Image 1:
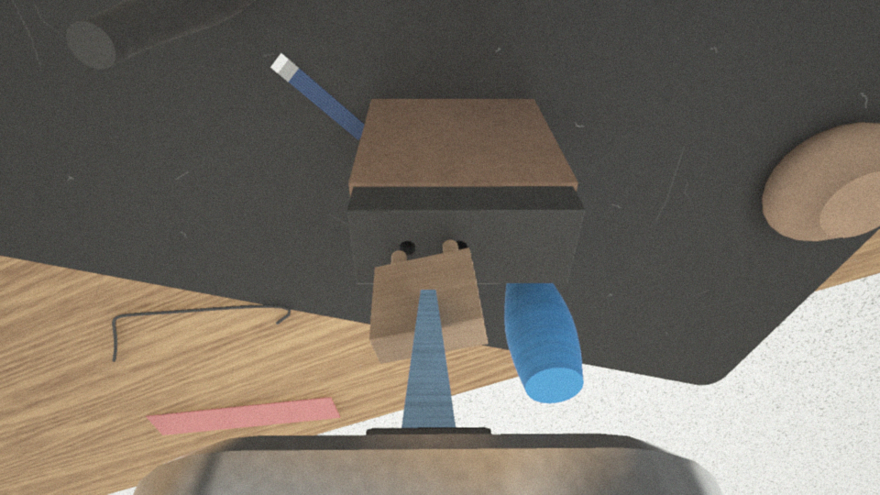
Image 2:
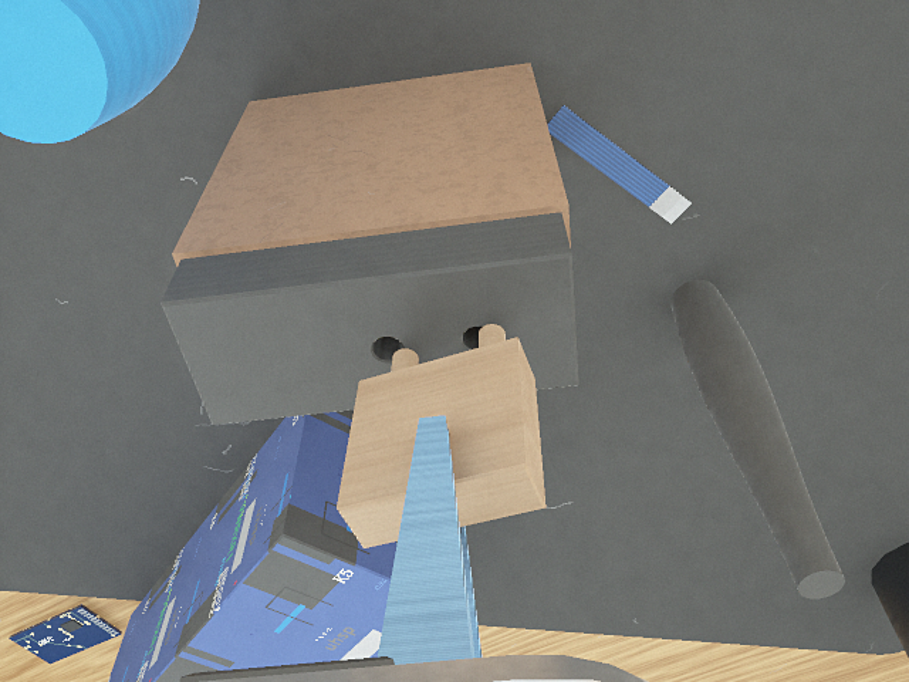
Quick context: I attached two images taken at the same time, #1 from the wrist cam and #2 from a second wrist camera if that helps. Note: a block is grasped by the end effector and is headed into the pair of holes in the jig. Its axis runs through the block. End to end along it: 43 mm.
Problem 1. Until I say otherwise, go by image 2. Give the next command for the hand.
Tilt the block's rear end 2° to the right, pivoting on its tip. Twist it 13° clockwise, as seen from its rear end. Shift the block 3 mm to the left and 1 mm further from the camera. Then push it straight in.

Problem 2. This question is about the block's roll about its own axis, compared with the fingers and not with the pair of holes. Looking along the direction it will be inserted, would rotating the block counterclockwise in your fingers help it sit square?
No

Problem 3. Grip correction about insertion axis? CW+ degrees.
+13°
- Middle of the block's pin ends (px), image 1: (424, 250)
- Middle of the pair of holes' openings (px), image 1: (433, 248)
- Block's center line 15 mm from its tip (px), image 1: (425, 278)
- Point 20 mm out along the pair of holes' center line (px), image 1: (434, 286)
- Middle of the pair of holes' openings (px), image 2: (432, 344)
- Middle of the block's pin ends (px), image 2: (448, 345)
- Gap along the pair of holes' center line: 1 mm
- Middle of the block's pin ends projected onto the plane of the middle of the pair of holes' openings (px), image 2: (448, 342)
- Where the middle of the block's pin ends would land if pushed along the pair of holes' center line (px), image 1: (424, 248)
